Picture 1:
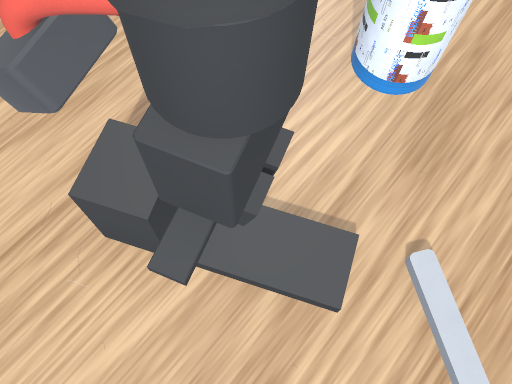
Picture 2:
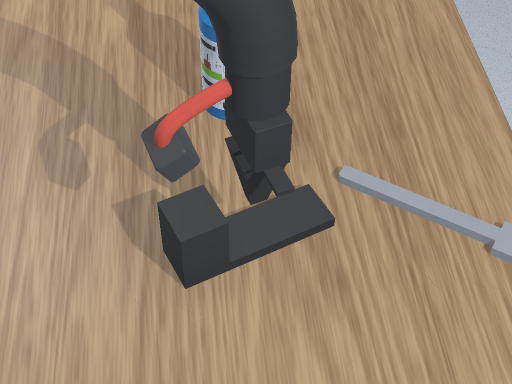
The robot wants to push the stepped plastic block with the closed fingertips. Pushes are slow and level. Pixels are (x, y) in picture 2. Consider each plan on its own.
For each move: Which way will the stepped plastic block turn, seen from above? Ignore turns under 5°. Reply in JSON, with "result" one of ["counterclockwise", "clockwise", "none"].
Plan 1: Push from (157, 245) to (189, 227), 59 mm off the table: {"result": "none"}
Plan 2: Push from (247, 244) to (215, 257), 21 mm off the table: {"result": "clockwise"}
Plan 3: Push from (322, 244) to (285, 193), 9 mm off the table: {"result": "counterclockwise"}
